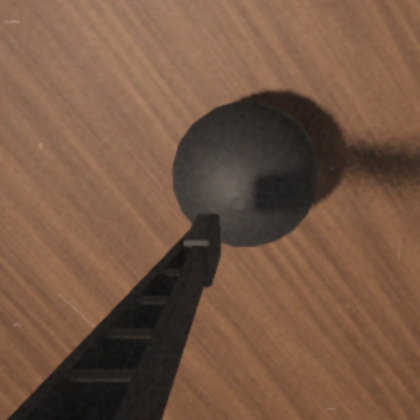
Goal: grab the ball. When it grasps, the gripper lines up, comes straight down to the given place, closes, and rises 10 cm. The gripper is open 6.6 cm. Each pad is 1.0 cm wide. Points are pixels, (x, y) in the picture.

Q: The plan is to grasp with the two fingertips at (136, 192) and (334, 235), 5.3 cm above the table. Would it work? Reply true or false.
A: false
